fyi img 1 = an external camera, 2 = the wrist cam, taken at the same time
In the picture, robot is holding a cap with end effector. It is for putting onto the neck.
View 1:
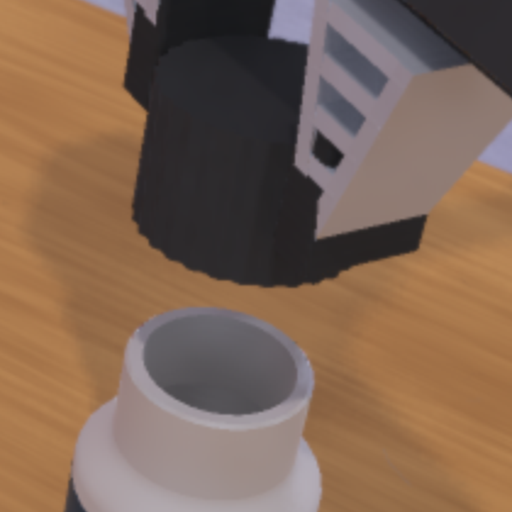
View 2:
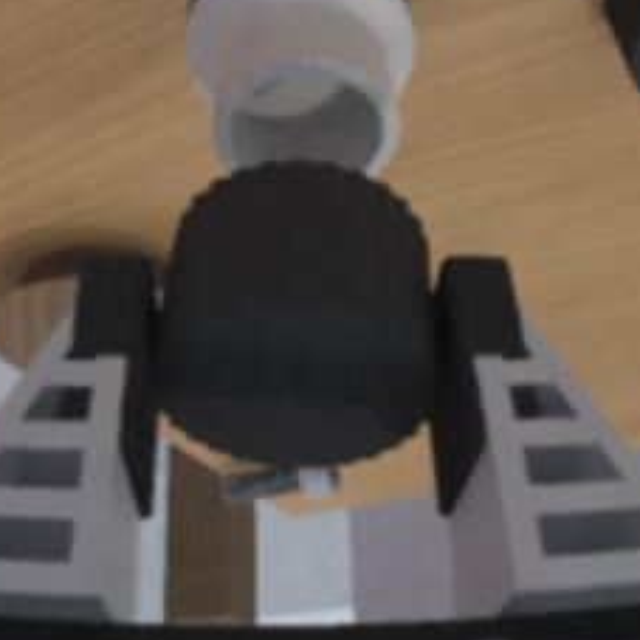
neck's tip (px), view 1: (220, 363)
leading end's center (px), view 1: (246, 225)
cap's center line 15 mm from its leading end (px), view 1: (263, 139)
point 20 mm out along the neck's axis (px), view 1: (241, 263)
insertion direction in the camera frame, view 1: [-0.10, 0.79, 0.60]
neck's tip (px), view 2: (306, 136)
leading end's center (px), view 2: (301, 256)
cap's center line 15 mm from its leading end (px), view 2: (295, 341)
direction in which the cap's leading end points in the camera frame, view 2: [0.08, -0.76, 0.64]
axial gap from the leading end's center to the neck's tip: 25.8 mm
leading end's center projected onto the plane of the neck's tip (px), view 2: (295, 132)
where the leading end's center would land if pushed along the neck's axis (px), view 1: (219, 355)

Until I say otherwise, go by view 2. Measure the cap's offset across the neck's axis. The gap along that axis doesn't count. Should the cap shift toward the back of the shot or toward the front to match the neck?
Toward the back

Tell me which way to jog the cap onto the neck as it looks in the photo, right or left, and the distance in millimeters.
Right, 1.7 millimeters

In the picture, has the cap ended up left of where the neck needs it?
Yes

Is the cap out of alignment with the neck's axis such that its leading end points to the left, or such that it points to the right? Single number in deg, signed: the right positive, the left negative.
4

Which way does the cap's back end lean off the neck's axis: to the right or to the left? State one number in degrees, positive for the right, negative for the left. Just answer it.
-4

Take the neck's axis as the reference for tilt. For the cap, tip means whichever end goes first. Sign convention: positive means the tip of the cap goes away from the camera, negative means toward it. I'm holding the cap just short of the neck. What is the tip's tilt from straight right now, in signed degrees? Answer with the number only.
3

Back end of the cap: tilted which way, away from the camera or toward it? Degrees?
Toward the camera, 3°

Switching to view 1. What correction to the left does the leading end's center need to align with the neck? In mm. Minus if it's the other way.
-0.4
